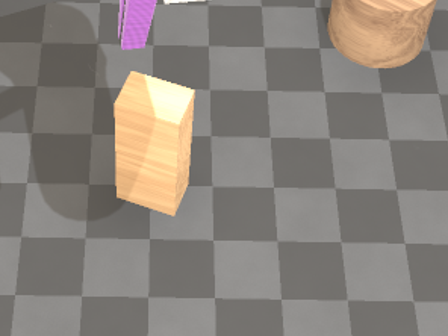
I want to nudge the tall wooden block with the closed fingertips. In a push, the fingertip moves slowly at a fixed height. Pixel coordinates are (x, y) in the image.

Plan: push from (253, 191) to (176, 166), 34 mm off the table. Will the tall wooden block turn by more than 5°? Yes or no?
No

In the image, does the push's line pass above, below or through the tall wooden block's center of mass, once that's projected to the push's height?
Through it

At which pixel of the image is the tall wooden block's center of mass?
(153, 146)
